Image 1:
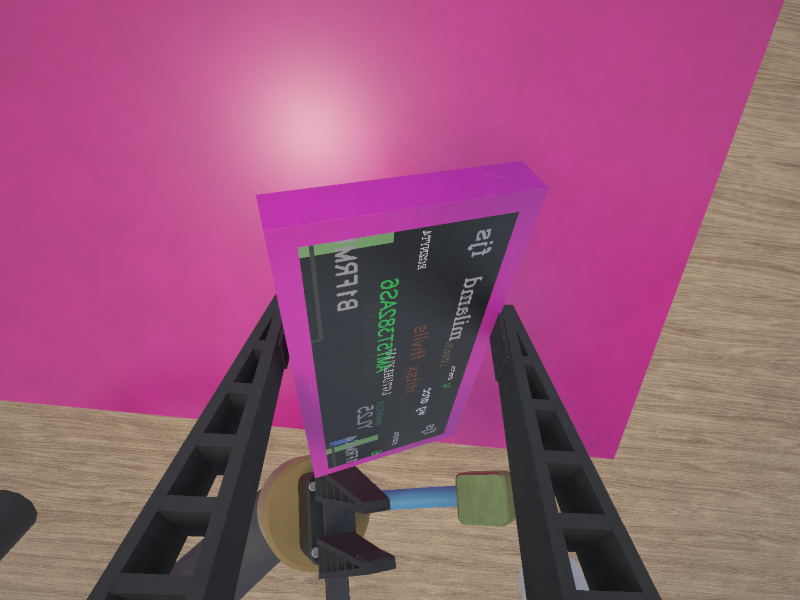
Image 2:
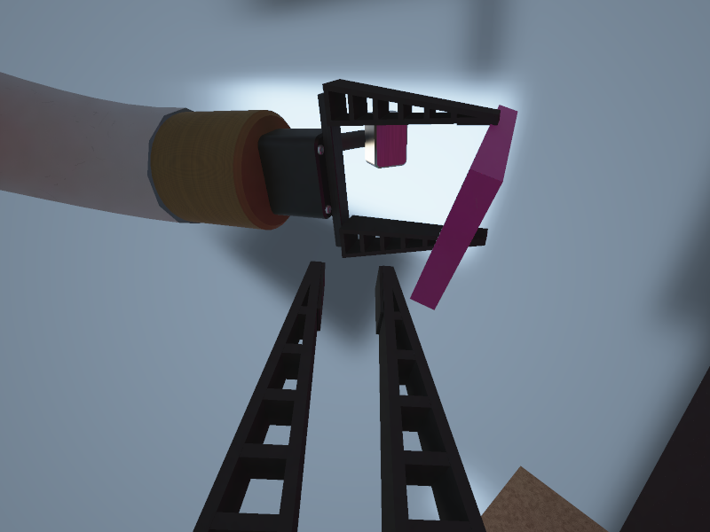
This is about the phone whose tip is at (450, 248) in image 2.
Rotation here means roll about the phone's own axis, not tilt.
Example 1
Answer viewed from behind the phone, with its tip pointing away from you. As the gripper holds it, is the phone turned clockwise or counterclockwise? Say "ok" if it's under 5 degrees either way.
Counterclockwise
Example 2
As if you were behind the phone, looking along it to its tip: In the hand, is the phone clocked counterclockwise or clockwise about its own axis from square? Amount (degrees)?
Counterclockwise, 20.2 degrees
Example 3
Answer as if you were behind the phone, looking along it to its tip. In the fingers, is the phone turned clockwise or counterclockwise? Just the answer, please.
Counterclockwise
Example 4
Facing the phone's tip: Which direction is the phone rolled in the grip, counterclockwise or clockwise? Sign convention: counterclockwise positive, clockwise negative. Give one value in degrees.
-20.2
